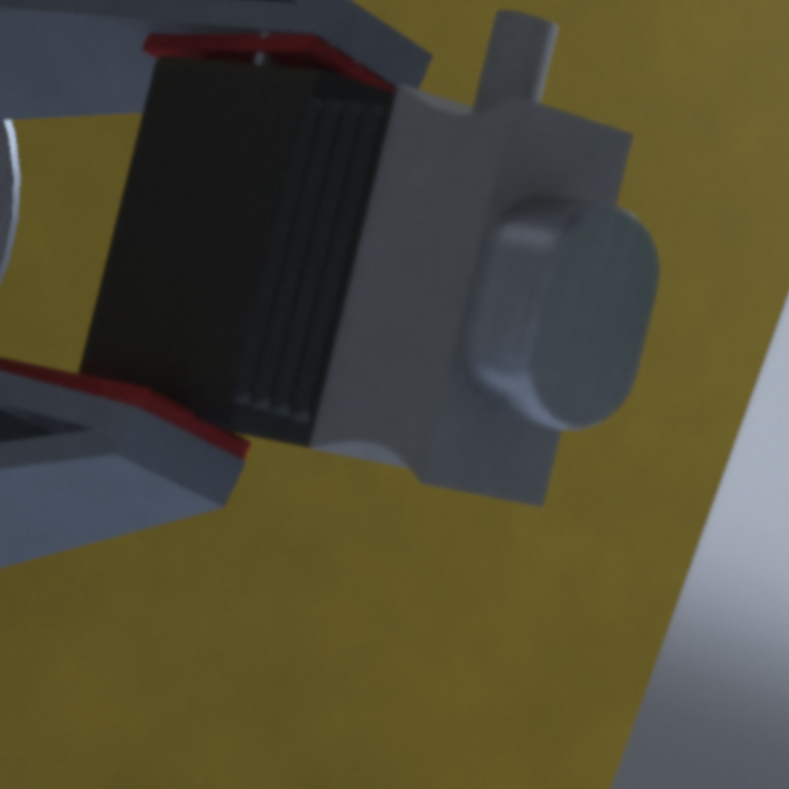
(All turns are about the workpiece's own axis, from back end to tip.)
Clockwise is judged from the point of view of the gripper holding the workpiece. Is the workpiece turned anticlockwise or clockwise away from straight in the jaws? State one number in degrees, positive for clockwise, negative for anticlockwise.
14.0
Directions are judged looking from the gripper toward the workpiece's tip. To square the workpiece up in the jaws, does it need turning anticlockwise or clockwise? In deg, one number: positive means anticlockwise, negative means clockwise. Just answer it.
14.0
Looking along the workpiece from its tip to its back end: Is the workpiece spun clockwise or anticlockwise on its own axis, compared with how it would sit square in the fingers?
anticlockwise
